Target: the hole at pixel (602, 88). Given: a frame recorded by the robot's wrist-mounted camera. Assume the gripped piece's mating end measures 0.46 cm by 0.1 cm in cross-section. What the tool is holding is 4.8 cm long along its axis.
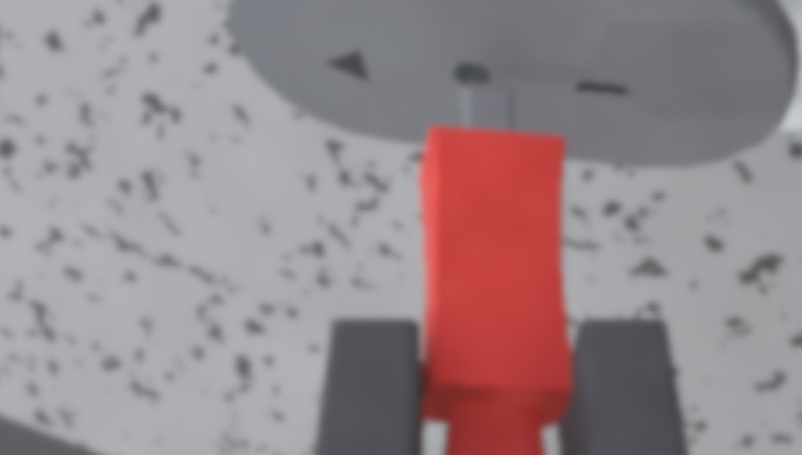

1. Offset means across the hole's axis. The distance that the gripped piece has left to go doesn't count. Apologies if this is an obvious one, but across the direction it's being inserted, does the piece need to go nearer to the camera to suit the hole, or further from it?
nearer

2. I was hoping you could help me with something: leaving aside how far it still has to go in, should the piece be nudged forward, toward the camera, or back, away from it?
forward

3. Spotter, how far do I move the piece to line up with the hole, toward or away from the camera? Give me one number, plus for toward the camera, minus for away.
+2 mm

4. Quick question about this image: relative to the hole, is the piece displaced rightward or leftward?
It's displaced leftward.

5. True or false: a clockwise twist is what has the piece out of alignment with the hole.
True

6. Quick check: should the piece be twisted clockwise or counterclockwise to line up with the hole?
counterclockwise

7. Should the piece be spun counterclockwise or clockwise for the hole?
Counterclockwise

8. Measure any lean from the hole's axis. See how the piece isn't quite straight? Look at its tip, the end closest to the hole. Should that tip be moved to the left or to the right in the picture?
Right
